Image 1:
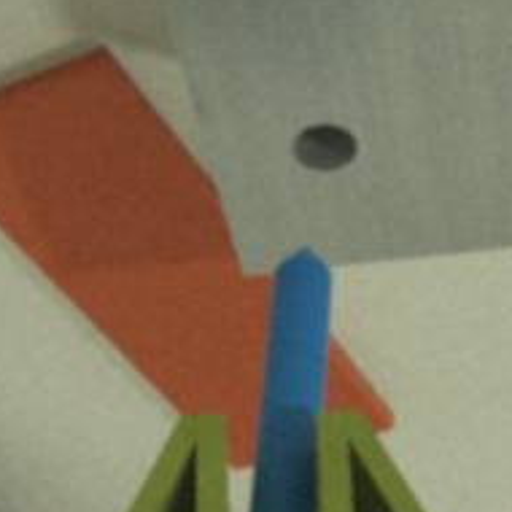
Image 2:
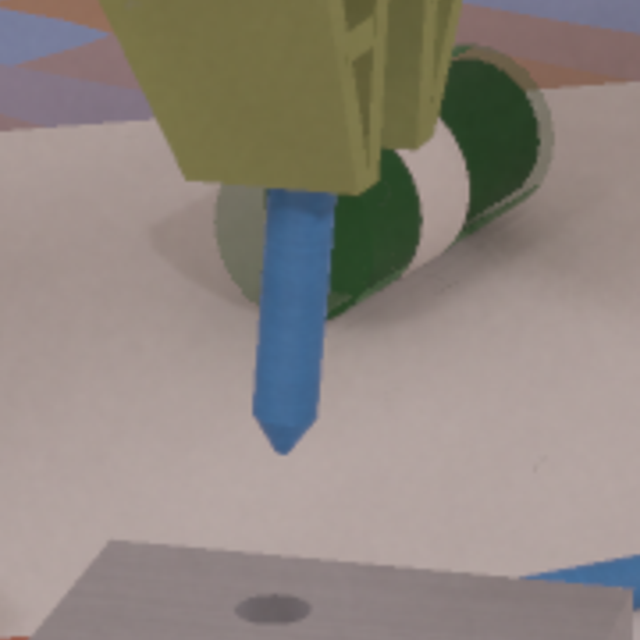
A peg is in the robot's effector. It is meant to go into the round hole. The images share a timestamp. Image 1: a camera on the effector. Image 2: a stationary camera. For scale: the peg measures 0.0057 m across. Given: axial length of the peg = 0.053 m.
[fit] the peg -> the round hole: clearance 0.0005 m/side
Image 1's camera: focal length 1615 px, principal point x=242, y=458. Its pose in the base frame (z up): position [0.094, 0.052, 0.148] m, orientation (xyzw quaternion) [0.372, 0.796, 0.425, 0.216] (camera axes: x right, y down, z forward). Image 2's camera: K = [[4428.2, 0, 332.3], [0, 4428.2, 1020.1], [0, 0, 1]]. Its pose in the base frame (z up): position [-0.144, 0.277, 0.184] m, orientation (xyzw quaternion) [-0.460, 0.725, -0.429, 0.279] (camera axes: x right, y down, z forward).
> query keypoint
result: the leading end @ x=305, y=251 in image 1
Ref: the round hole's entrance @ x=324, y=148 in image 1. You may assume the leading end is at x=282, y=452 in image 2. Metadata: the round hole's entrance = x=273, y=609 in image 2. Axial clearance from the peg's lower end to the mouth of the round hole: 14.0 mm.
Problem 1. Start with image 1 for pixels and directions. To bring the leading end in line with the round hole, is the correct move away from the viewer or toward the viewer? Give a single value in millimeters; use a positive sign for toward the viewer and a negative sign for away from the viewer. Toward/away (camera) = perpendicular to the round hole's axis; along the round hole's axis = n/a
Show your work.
Image 1: leading end at x=305, y=251, round hole at x=324, y=148
Image 2: leading end at x=282, y=452, round hole at x=273, y=609
Let g be the gap along the axis, d the offset away from image 1's camera, and s the offset to the right in image 1
s ≈ -1.8 mm
In image 1 it looks 9.9 mm out along the axis: 0.72 g + 0.69 d + 0.01 s = 9.9
In image 2 it looks 1.0 mm across the axis (right is positive): -0.91 d - 0.43 s = 1.0
Solving: g = 14.0 mm, d = -0.2 mm
Answer: -0.2

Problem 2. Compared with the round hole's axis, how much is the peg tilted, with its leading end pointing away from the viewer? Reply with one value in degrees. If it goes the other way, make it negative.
+4

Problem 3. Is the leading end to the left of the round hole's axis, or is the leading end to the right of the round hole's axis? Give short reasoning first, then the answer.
Leading end at x=305, y=251, round hole at x=324, y=148
Gap along the axis ≈ 14.0 mm
Pushed straight in, it lands at x=306, y=146
Its miss has a component of 17.9 px to the left
Scale that way ≈ 9.77 px/mm
Offset = 17.9 / 9.77 = 1.8 mm
Answer: left

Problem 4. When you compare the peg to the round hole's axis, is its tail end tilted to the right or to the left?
left

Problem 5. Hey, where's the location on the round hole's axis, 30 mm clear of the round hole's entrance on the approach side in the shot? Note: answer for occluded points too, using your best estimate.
x=324, y=385

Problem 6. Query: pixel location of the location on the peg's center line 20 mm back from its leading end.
x=291, y=410

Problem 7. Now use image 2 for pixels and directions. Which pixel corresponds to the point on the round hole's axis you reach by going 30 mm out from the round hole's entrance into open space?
x=267, y=281

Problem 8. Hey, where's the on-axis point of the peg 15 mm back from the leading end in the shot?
x=294, y=285

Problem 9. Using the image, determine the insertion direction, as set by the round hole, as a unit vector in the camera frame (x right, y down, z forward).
[0.01, 0.88, 0.48]

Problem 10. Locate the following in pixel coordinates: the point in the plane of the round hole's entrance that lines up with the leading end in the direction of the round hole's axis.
x=284, y=602
